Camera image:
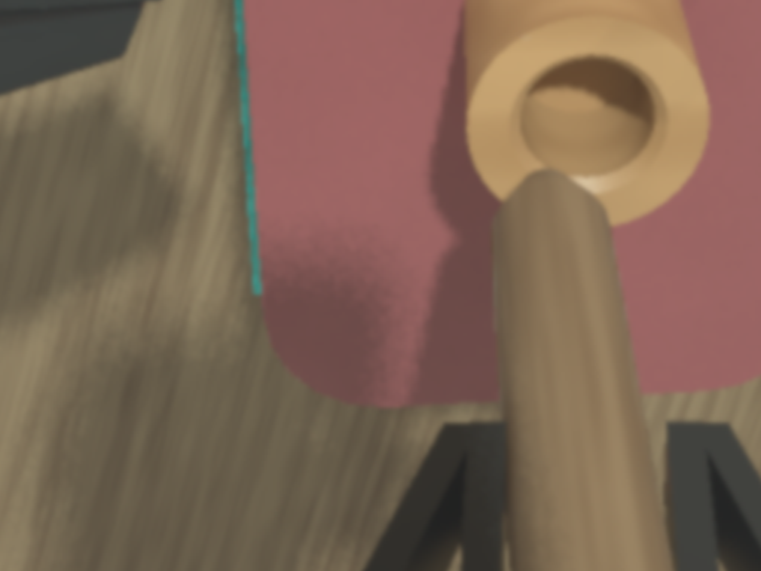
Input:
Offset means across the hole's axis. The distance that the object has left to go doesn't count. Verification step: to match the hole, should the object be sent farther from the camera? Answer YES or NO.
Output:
NO

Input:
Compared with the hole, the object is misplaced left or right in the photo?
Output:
Left

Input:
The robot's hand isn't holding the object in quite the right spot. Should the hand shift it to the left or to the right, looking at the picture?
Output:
It should shift it to the right.

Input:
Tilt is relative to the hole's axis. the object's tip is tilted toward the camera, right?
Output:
no

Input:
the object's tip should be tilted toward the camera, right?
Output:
yes

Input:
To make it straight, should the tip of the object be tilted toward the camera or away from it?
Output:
The tip should be tilted 2° toward the camera.
